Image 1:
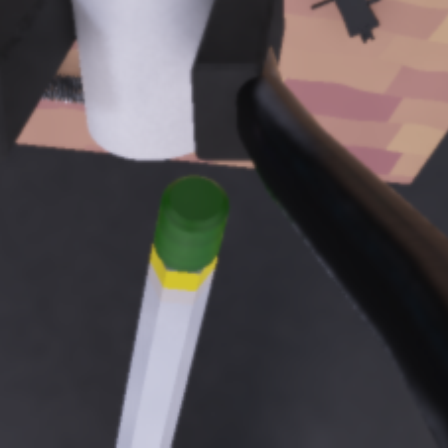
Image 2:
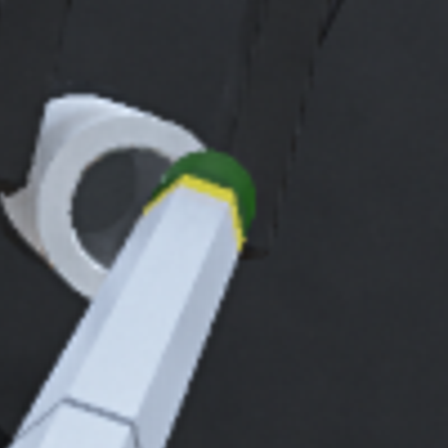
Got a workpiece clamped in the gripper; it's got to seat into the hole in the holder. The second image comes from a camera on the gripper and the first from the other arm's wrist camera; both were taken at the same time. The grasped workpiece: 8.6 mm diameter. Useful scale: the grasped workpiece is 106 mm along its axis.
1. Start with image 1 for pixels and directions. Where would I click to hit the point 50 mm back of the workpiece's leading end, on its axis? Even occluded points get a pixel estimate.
[154, 395]
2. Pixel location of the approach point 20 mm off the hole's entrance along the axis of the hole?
[171, 237]
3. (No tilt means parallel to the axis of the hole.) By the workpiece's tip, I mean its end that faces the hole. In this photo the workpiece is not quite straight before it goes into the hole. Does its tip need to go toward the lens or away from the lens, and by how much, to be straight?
Away from the lens, 14°
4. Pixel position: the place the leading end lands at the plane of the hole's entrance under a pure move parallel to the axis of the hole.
[191, 132]
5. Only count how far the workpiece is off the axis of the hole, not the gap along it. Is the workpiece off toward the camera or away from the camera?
toward the camera
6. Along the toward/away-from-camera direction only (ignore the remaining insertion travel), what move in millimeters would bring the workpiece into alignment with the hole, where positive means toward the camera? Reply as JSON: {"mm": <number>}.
{"mm": -4.4}
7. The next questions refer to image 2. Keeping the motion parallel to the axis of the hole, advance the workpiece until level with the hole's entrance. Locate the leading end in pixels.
[190, 187]
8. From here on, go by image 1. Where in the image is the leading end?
[196, 198]
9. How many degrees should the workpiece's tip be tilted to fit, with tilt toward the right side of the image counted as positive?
-10°
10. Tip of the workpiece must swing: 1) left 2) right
1
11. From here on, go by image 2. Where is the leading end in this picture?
[208, 196]
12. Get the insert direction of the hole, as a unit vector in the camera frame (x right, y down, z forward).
[-0.26, -0.19, 0.95]
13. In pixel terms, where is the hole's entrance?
[135, 212]
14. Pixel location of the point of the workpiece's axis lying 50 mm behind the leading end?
[132, 355]
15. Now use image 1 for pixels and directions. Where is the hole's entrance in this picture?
[160, 113]
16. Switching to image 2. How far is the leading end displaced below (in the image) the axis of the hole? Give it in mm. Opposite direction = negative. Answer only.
-2.2
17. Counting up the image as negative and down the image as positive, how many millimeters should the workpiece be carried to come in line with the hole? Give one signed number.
+2.2 mm
